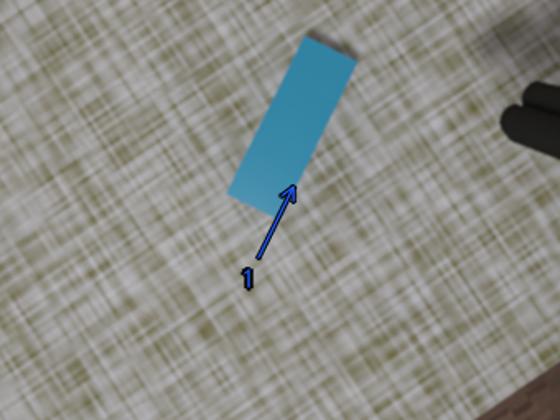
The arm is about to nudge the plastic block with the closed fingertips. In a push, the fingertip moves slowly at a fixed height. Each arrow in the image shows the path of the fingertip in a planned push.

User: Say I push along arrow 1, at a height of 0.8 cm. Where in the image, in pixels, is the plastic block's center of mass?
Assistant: (291, 128)

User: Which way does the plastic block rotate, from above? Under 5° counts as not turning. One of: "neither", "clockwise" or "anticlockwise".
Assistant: anticlockwise
